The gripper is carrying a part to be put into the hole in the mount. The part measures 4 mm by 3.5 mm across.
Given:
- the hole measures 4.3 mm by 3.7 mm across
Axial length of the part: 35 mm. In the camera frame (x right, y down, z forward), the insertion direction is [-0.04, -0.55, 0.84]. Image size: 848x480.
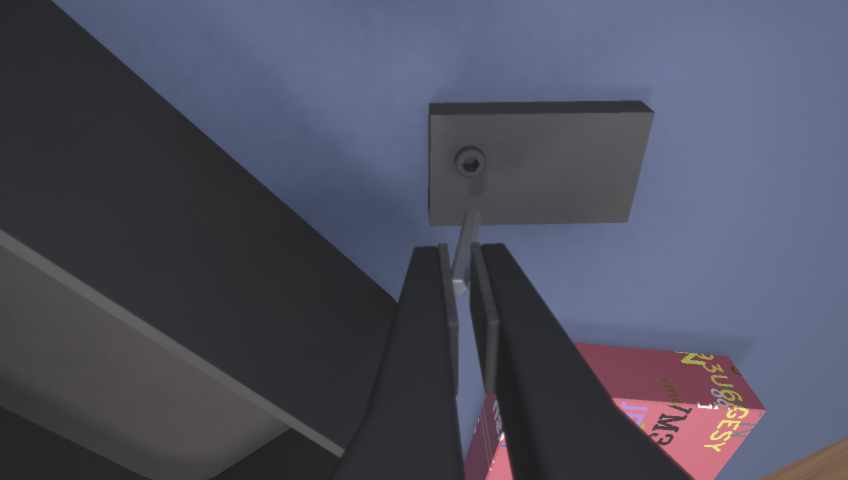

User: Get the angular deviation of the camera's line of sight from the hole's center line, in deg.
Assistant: 26
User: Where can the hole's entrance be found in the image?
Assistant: (470, 164)
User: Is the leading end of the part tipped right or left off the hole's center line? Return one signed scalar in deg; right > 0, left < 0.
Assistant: 10
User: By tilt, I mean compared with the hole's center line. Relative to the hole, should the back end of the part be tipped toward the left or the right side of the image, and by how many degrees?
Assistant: Toward the right side, 10 degrees
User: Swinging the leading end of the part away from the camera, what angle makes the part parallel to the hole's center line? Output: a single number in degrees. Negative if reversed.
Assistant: -9
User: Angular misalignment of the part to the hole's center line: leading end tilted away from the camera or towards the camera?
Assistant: Away
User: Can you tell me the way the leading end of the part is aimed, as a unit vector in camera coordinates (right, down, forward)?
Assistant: [0.17, -0.45, 0.88]
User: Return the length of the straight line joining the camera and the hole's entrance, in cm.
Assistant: 12.8 cm
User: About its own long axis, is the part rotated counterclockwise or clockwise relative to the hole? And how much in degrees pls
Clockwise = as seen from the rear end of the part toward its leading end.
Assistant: 2 degrees counterclockwise
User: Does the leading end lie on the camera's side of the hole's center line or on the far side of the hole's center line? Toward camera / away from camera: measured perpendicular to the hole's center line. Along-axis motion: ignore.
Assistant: Far side
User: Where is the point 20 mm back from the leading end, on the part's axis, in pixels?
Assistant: (465, 252)
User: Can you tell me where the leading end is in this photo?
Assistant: (473, 214)
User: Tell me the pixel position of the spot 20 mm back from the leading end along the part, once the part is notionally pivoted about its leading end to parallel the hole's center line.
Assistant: (484, 261)
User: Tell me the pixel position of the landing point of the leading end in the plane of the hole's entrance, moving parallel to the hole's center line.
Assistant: (471, 206)
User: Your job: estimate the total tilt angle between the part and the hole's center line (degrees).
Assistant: 13
